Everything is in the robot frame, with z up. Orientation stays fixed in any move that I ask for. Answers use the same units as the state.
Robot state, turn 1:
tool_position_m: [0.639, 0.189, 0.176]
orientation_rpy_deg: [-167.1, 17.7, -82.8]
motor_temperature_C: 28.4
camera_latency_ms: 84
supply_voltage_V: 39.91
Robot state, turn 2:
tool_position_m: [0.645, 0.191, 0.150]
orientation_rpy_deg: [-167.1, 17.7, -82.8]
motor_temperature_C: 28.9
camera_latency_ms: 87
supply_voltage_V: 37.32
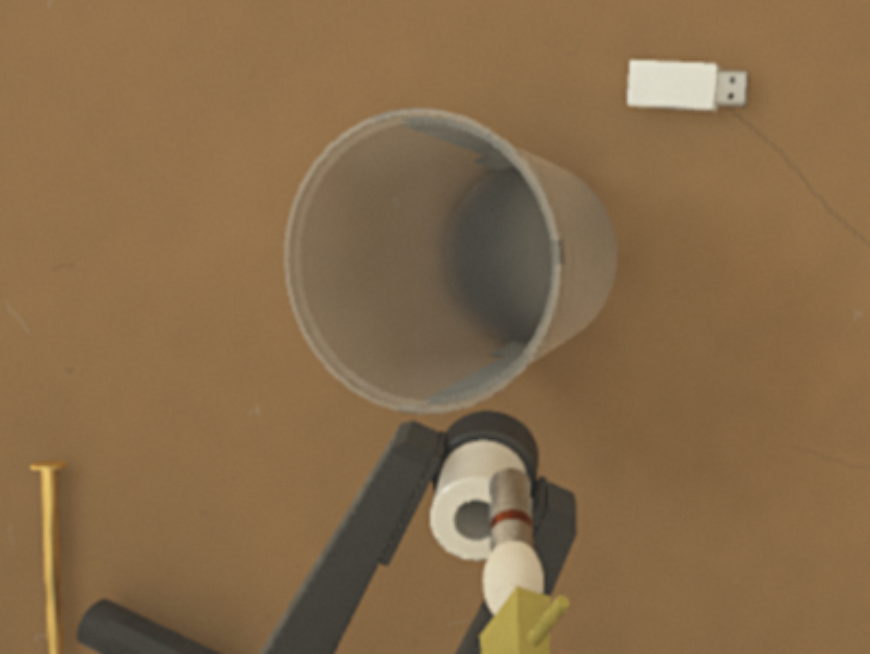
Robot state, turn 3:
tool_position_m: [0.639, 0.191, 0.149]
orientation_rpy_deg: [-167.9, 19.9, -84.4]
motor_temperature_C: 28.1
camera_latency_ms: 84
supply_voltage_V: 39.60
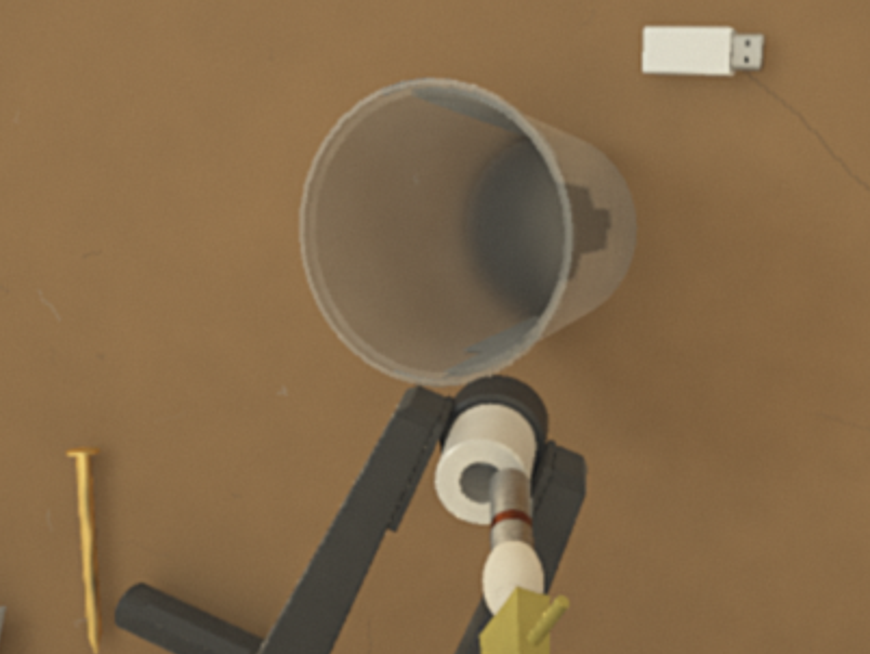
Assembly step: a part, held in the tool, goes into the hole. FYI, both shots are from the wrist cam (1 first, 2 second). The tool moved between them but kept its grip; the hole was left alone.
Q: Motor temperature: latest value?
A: 28.1 C
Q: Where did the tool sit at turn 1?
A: [0.639, 0.189, 0.176]
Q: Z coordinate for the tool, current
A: 0.149 m
